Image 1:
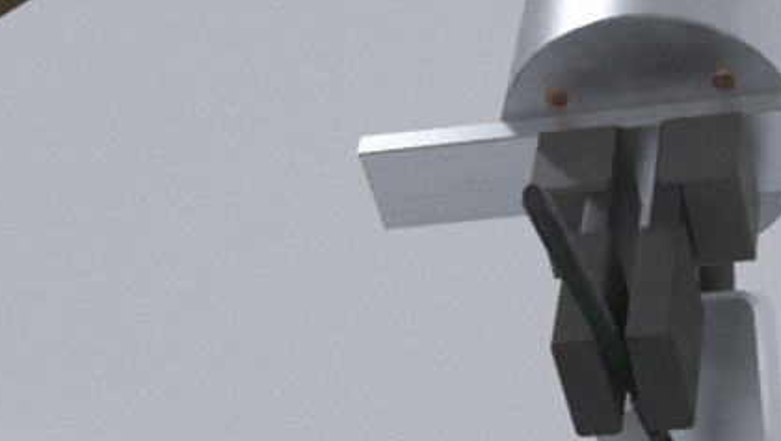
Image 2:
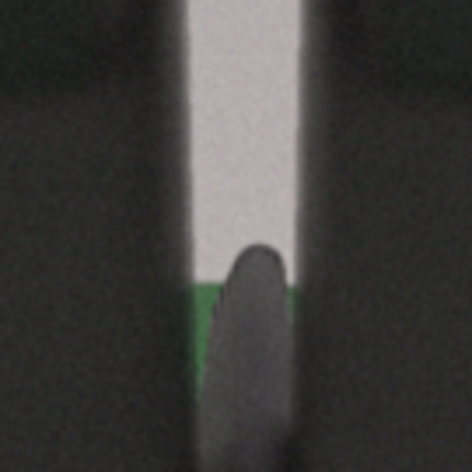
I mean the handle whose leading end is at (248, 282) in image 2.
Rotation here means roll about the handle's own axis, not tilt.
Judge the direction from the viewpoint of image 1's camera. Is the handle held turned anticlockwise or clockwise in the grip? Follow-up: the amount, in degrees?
Anticlockwise, 25°
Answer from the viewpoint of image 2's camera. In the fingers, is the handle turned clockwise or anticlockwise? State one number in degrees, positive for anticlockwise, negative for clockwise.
-25
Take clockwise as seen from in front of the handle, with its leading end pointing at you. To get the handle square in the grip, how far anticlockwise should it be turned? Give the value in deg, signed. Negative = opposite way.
-25
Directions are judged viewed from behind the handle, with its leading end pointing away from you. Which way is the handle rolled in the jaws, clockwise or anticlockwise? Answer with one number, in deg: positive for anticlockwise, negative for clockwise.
-25
